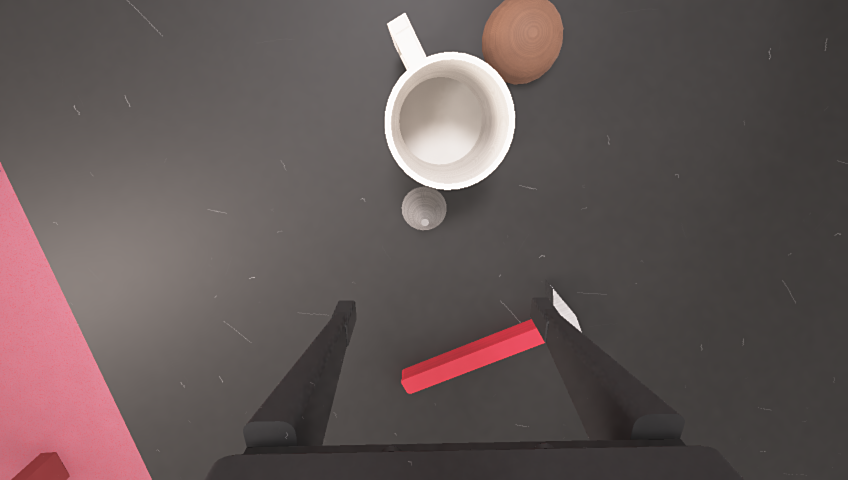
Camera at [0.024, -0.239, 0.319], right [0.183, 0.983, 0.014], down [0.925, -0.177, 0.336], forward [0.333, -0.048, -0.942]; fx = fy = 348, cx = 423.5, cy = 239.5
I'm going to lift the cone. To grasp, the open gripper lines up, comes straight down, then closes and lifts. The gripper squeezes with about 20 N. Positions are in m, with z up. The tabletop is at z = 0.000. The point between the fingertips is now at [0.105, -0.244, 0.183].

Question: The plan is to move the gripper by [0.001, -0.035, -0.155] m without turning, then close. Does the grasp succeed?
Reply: No.
